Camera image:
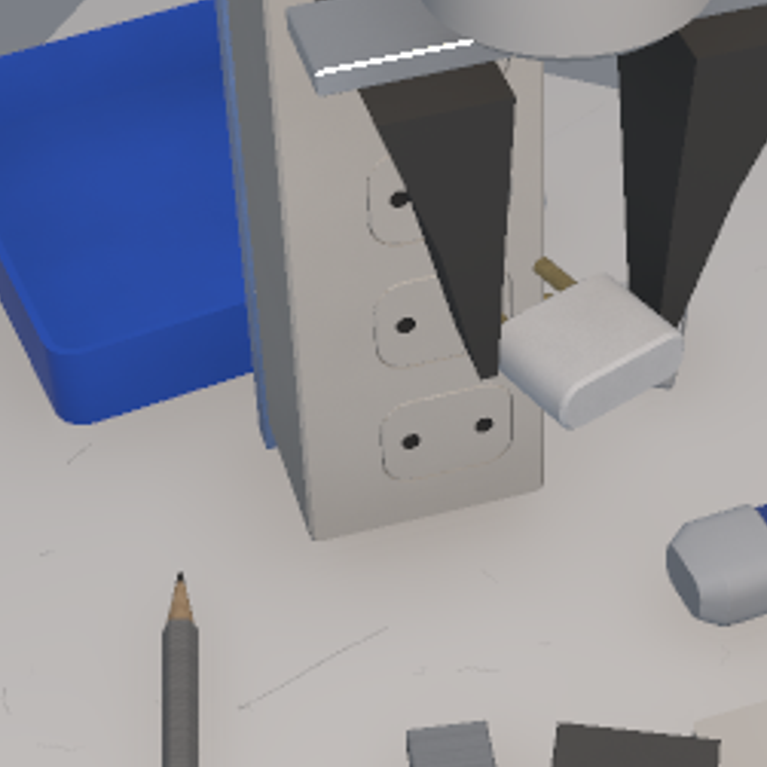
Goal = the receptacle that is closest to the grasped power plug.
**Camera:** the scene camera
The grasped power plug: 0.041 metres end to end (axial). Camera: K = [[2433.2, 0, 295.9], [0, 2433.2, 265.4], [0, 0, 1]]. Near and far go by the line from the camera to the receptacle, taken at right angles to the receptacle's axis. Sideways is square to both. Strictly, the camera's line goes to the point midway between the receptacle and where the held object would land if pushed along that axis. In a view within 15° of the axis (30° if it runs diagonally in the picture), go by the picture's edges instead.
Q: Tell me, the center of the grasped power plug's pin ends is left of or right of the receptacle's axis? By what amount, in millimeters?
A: Right, 4.2 mm

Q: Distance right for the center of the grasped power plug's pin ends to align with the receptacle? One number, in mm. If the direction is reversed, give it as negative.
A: -4.2

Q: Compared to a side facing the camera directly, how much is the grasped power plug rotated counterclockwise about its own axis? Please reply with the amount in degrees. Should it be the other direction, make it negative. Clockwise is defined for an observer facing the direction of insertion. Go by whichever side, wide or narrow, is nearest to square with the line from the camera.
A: -35

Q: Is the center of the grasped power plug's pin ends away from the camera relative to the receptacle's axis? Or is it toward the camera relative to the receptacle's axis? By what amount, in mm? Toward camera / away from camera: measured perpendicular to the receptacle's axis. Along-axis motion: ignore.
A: Away, 3.3 mm

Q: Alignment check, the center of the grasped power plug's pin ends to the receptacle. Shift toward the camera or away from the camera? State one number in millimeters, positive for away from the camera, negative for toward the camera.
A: -3.3

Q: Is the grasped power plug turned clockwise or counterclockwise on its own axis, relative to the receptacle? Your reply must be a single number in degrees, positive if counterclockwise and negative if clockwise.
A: 0

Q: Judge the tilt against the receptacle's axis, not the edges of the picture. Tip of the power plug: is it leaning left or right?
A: Left.

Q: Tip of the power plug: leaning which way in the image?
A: Left

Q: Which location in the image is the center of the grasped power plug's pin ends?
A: (505, 281)

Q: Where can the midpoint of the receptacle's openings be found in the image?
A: (439, 190)

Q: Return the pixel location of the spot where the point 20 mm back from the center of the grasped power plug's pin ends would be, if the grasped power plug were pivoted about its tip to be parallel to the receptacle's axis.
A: (534, 338)

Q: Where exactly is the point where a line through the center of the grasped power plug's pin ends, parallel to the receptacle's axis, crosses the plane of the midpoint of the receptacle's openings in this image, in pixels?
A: (460, 192)

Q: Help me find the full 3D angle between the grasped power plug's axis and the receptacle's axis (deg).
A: 20°
